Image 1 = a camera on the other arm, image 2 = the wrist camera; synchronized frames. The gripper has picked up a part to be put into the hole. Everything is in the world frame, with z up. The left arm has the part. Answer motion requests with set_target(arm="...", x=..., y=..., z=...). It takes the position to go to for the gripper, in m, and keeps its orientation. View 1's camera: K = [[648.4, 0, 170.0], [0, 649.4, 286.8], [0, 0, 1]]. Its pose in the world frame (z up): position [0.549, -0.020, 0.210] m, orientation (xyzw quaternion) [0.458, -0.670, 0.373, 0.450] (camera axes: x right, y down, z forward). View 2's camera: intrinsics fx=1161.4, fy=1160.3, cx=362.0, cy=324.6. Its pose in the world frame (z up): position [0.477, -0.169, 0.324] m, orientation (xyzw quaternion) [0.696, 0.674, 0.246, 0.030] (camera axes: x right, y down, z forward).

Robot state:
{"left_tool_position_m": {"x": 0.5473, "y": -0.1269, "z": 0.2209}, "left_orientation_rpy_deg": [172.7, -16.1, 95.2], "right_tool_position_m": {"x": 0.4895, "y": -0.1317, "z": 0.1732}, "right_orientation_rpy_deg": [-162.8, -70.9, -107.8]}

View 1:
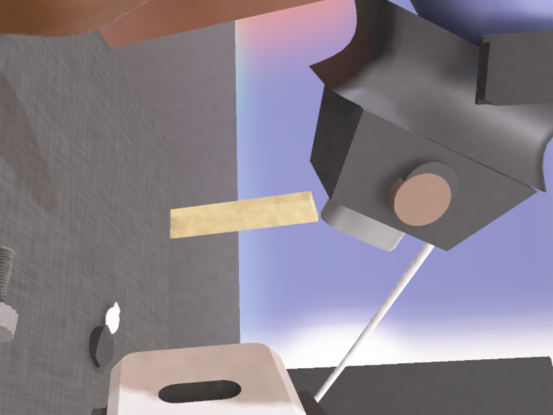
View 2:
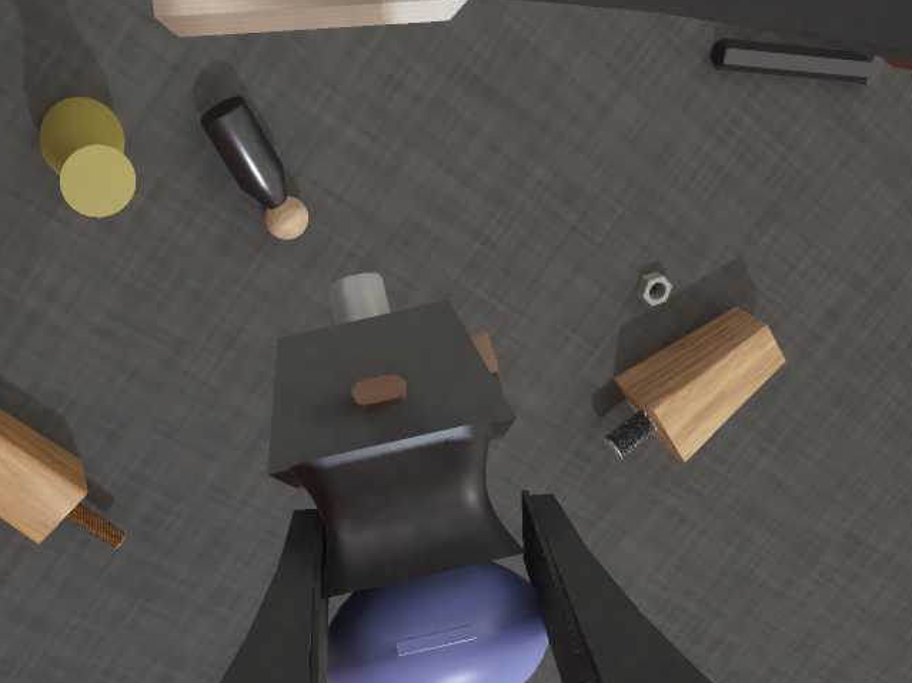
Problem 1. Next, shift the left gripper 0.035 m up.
set_target(arm="left", x=0.5473, y=-0.1269, z=0.2559)
